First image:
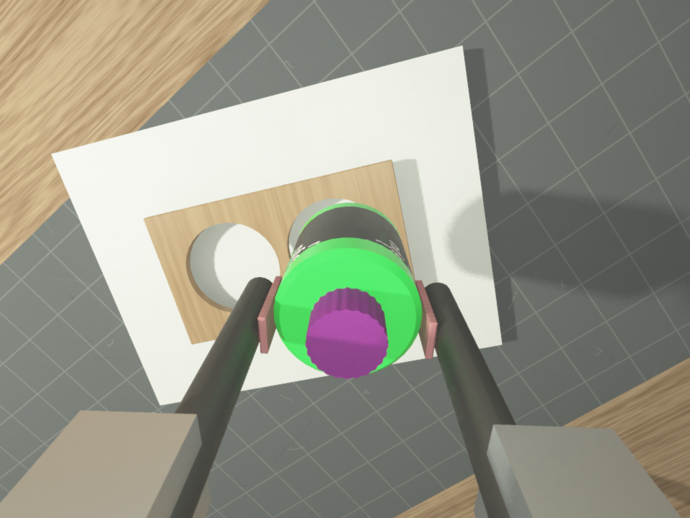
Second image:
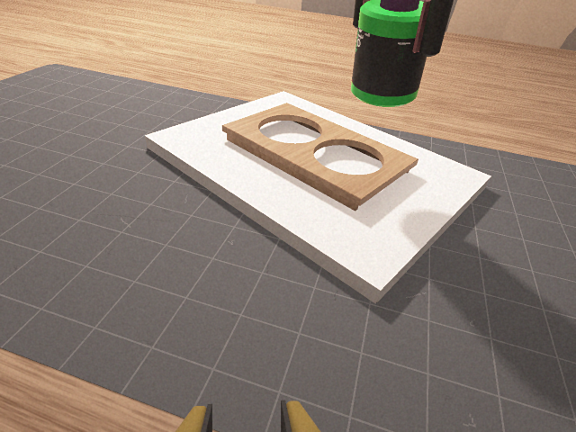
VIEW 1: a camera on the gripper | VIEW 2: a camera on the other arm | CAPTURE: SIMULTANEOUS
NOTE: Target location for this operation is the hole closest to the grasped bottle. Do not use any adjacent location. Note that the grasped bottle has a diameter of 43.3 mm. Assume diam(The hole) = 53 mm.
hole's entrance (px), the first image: [335, 247]
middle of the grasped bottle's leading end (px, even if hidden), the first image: [349, 252]
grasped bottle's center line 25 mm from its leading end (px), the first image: [348, 279]
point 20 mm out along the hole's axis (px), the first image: [332, 258]
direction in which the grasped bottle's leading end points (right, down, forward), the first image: [0.02, -0.39, 0.92]
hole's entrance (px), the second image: [348, 155]
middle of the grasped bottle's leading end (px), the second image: [383, 93]
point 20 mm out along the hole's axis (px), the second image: [353, 130]
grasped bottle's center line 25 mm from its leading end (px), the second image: [390, 54]
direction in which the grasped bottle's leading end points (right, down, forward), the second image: [0.00, 0.73, 0.68]
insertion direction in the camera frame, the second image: [-0.07, 0.78, 0.62]
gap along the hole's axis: 49 mm
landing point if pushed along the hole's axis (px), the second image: [368, 157]
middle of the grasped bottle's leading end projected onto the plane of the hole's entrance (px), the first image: [352, 227]

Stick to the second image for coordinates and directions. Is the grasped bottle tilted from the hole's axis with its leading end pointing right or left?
right

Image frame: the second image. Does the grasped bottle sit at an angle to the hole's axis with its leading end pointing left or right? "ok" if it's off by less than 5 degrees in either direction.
ok

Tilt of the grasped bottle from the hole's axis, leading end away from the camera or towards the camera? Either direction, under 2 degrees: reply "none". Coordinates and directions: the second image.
away

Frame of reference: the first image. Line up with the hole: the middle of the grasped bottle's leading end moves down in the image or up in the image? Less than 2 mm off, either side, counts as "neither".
down
